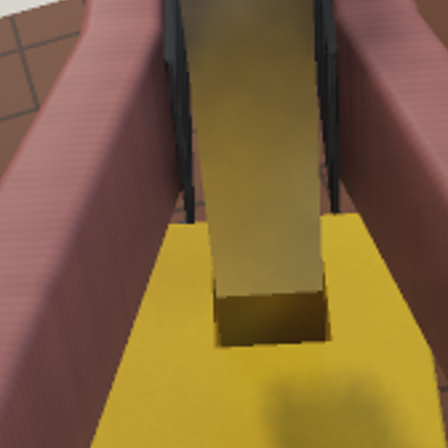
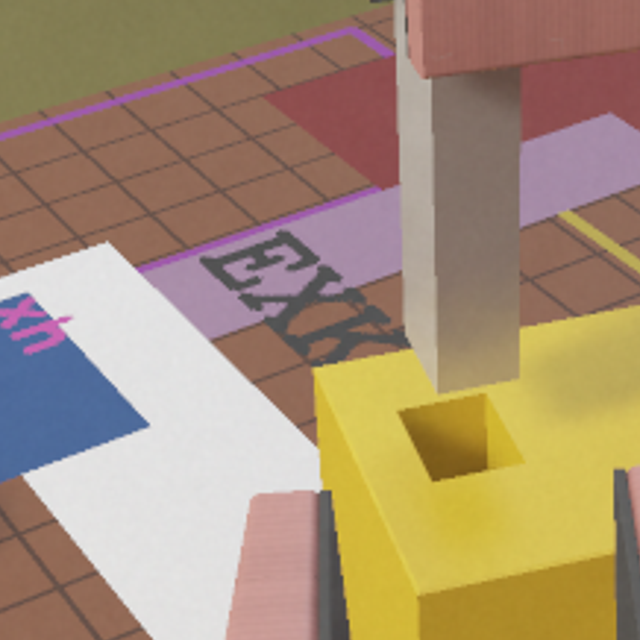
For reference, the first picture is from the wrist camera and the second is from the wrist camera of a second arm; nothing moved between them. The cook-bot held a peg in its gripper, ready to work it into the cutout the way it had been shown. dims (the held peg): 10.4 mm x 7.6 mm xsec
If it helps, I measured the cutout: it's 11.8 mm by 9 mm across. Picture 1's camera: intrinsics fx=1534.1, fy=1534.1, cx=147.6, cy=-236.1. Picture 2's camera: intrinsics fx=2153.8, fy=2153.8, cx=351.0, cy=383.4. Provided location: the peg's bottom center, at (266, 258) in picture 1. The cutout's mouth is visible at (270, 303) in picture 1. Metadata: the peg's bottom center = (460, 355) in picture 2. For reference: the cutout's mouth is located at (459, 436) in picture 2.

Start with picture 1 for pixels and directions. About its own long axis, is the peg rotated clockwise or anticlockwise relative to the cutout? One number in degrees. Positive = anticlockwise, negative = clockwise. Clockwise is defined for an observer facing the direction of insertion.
0
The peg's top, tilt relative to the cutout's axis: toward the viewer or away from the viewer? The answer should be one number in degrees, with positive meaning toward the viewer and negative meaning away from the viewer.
0
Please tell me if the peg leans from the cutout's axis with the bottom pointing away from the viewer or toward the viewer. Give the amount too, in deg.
0°
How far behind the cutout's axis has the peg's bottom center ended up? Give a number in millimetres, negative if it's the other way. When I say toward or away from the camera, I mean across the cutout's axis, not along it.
0
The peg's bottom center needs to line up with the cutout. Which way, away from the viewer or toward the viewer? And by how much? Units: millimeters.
0 mm
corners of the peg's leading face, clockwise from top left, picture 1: (213, 228), (315, 221), (323, 290), (216, 297)
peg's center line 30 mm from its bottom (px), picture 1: (252, 72)
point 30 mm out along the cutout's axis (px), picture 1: (257, 129)
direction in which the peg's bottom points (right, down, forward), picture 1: [0.09, 0.75, 0.66]
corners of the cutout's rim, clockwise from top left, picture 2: (395, 410), (486, 392), (526, 463), (432, 482)
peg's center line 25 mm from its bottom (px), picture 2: (457, 109)
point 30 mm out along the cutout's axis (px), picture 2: (453, 152)
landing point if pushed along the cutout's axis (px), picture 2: (462, 435)
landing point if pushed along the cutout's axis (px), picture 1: (270, 306)
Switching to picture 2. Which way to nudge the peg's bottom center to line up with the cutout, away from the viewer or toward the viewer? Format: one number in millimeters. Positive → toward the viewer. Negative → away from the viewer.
0
